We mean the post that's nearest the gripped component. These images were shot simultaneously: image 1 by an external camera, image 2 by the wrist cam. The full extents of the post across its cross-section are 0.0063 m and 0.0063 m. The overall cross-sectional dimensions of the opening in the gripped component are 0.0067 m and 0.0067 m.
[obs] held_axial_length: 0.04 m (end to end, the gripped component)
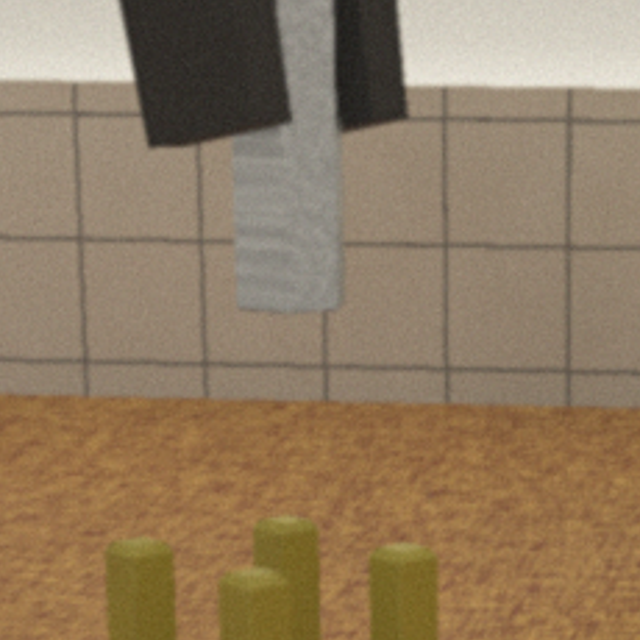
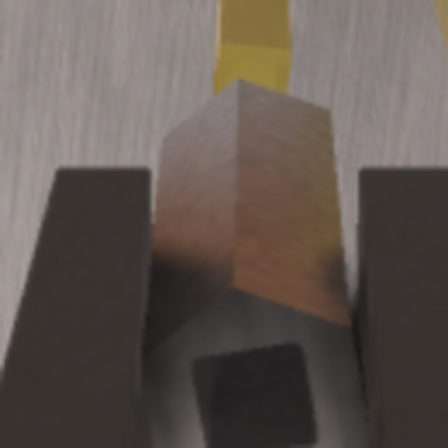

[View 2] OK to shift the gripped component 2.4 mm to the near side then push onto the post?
No. That move goes the wrong way. Turn the gripped component 16.1° clockwise, as seen from its back end. Move the gripped component 2.4 mm to the far side. Then guide it straight on.
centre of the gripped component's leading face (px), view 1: [291, 307]
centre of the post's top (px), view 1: [285, 519]
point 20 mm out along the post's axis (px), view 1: [281, 366]
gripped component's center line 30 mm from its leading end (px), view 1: [286, 65]
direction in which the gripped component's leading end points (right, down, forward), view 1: [-0.01, 0.97, 0.23]
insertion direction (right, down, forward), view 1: [-0.01, 0.97, 0.23]
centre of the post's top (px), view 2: [252, 85]
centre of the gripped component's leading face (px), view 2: [254, 169]
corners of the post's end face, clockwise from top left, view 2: [225, 53], [285, 59], [278, 117], [218, 110]
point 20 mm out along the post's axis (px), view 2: [251, 164]
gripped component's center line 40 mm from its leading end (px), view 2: [254, 400]
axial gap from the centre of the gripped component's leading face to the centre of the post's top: 27.7 mm
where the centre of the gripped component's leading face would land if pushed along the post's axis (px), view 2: [254, 59]
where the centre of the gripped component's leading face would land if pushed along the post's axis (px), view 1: [296, 521]
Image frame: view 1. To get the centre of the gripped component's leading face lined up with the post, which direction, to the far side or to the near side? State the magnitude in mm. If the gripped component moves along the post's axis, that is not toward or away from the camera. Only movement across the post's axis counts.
far side, 1.9 mm
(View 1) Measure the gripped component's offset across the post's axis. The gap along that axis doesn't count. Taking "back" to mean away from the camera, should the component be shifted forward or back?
back
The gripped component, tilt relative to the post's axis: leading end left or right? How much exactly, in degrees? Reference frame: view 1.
0.0°
